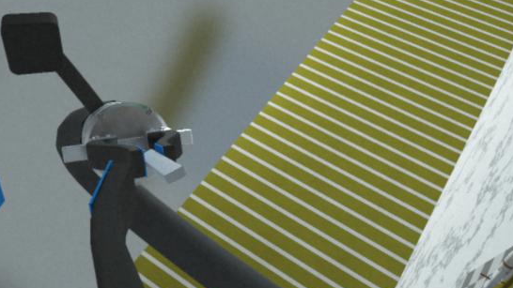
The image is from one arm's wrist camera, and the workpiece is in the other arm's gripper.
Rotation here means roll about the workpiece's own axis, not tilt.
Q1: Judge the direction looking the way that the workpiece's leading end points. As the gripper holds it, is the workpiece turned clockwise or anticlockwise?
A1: clockwise

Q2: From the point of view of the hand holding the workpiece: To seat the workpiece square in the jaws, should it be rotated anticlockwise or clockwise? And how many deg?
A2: anticlockwise, 19 degrees

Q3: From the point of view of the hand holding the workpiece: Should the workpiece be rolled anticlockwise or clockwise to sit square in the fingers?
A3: anticlockwise
